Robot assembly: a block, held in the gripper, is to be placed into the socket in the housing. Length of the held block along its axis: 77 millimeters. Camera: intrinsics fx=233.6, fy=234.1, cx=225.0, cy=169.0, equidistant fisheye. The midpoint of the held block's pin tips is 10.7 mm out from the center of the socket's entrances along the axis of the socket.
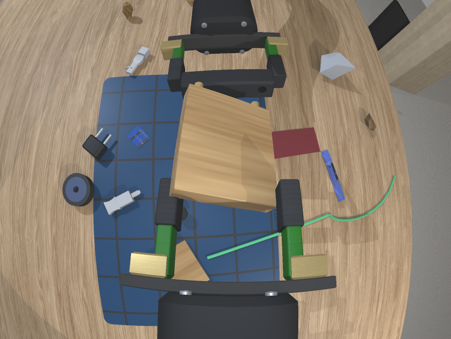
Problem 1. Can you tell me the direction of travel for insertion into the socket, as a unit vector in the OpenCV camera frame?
[-0.04, -0.88, 0.47]
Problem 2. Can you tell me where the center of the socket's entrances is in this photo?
(233, 90)
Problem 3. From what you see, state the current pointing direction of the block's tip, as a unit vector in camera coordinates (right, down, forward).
[0.02, -0.88, 0.47]
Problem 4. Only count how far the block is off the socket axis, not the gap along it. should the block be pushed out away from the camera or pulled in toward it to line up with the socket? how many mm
pushed out away from the camera, 7.1 mm
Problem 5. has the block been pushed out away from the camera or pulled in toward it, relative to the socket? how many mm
pulled in toward the camera, 7.1 mm
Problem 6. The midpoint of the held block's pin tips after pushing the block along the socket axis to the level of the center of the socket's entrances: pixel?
(227, 83)
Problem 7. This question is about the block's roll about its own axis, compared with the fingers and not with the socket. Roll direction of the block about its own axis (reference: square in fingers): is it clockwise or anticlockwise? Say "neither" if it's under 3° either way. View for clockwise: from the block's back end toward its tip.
clockwise
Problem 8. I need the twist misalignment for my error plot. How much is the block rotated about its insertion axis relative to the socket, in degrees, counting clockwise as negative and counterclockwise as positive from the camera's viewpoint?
-25°
